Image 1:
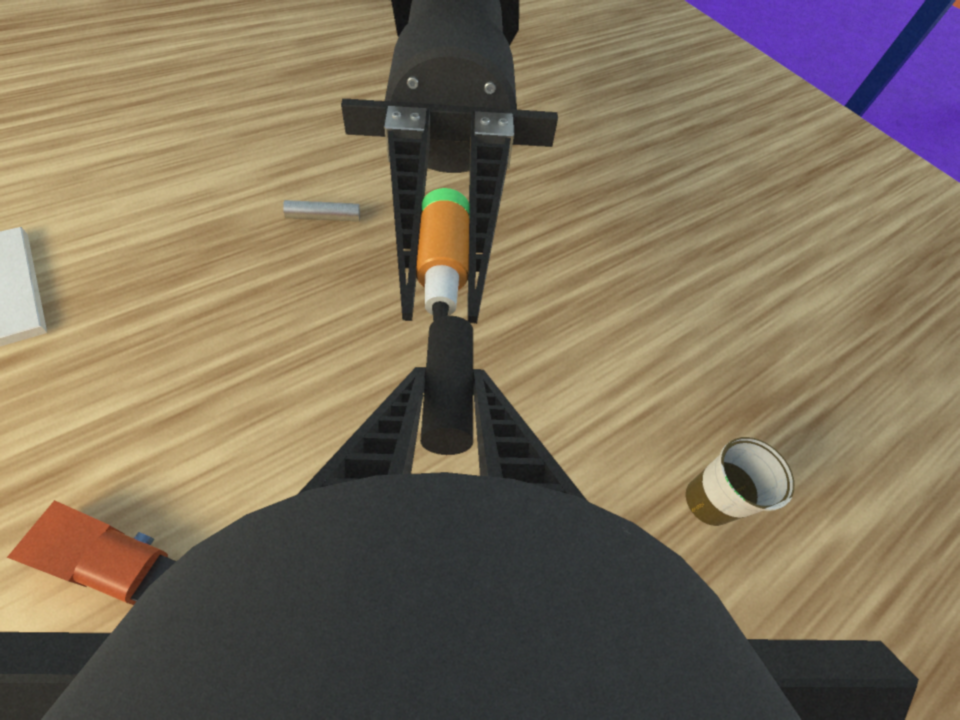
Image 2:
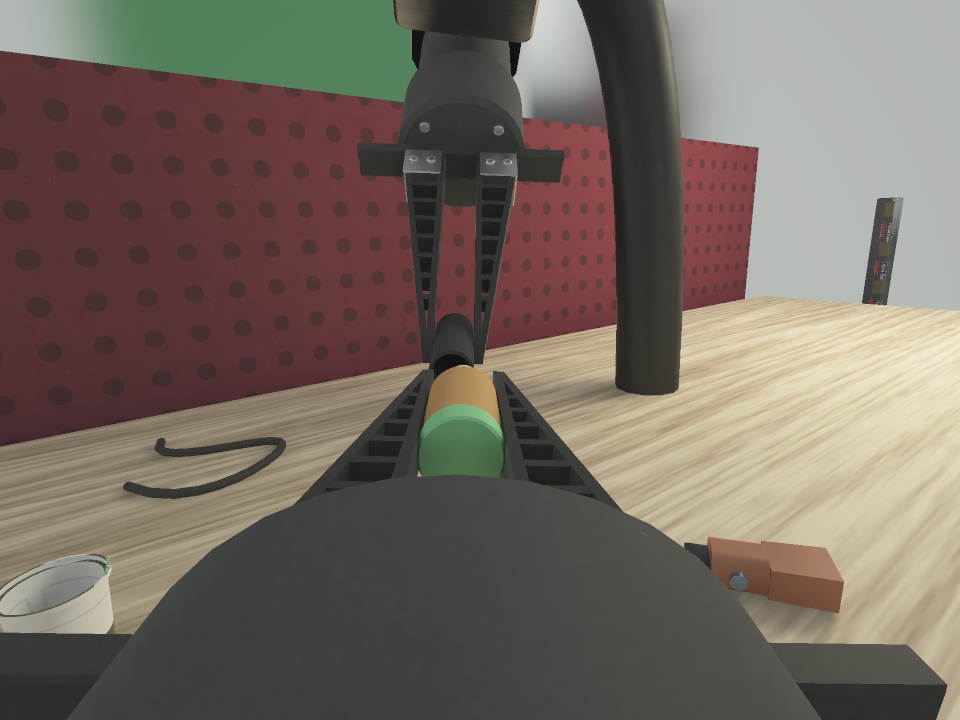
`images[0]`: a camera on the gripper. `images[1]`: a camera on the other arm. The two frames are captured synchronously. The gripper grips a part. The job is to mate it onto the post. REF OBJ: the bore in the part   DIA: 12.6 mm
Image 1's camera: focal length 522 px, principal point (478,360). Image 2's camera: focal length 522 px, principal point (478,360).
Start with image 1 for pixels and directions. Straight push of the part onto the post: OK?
No. Swing the part's back end 5° farther from the camera, pivoting on its leading end. Move the part 4.0 mm left. Then push it straight on.
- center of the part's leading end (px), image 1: (451,330)
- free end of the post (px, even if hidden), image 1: (439,328)
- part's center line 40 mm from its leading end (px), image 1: (447,433)
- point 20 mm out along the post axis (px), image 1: (436,378)
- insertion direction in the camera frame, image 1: [0.00, -0.83, 0.56]
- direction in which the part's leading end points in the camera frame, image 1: [0.00, -0.77, 0.64]
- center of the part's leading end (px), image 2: (451,371)
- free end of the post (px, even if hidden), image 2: (463,372)
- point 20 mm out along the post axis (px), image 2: (464,356)
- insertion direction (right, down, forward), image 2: [0.02, 0.28, -0.96]
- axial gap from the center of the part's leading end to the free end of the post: 0.8 mm
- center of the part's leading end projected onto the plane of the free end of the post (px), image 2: (451,372)
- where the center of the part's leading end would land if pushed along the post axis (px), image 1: (451,328)
